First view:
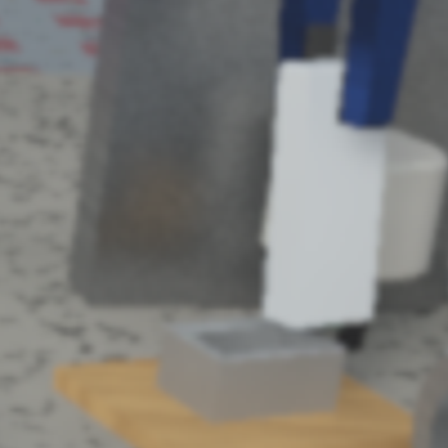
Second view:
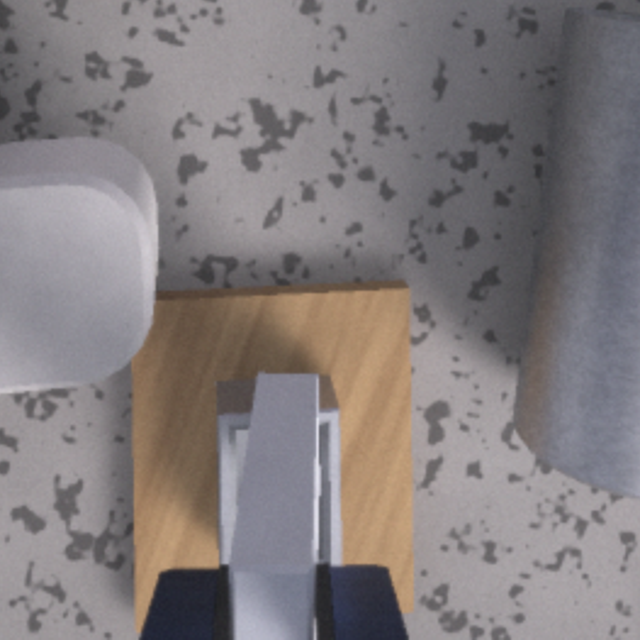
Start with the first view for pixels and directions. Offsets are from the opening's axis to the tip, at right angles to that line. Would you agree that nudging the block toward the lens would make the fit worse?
No

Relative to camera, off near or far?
Far

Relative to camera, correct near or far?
Near

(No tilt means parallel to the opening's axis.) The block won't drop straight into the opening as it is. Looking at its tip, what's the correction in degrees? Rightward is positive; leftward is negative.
-5.9°

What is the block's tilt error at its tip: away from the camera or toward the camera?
The tip is off by 5.2° toward the camera.

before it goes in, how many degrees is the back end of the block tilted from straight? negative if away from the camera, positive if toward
-5.2°

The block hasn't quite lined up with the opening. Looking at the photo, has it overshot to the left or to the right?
It has overshot to the right.

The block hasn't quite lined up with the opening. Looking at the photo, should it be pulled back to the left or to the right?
It should be pulled back to the left.
